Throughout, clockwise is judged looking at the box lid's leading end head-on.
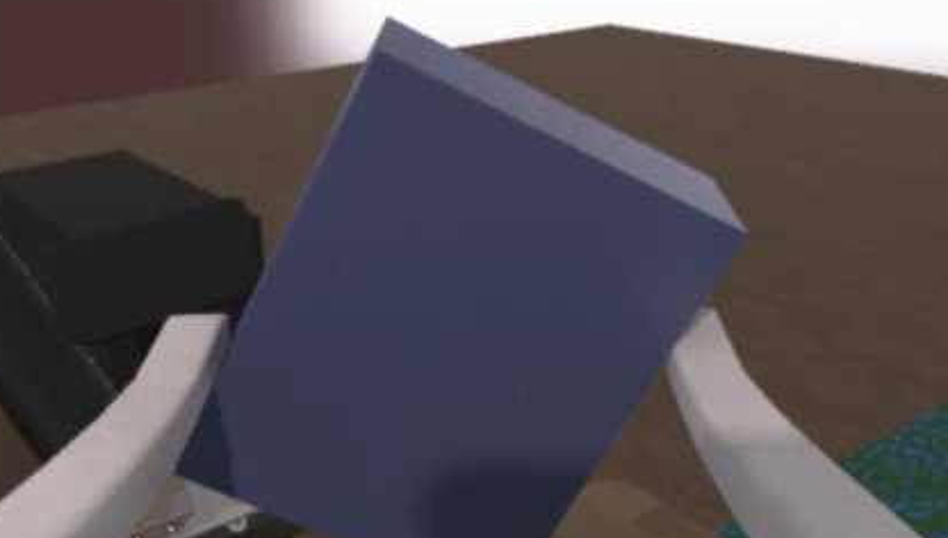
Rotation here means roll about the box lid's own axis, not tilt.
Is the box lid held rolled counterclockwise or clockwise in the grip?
counterclockwise
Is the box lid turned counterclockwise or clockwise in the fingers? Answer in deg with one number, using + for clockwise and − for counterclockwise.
-28
